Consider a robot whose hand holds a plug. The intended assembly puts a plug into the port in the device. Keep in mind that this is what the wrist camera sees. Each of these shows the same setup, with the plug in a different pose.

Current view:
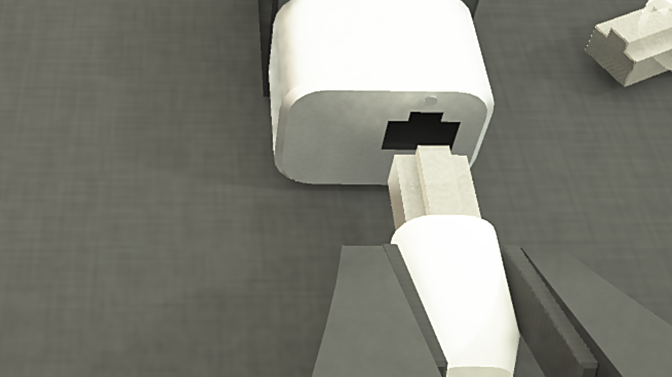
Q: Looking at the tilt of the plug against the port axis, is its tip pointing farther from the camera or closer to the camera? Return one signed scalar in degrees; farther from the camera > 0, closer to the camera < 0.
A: 0.0
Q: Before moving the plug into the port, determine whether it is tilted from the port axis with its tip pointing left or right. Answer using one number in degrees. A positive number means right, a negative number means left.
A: 0.0
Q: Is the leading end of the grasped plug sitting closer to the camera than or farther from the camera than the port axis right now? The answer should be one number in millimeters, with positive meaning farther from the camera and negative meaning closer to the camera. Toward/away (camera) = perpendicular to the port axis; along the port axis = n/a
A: 0.0
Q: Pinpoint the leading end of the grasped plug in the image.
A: (426, 167)
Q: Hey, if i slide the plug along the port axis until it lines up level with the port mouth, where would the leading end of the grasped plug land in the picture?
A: (420, 135)

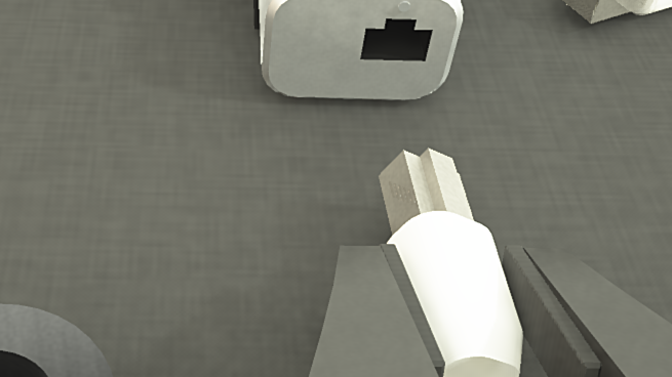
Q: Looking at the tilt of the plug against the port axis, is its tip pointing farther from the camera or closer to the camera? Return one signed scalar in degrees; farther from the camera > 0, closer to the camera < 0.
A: -1.3
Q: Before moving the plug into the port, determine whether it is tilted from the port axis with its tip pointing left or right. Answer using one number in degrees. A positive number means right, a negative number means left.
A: -3.1
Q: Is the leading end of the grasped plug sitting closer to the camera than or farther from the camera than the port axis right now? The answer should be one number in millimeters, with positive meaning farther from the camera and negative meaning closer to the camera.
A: 4.4
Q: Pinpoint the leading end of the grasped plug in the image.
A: (418, 173)
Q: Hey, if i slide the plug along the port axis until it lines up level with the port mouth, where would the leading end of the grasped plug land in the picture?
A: (397, 63)
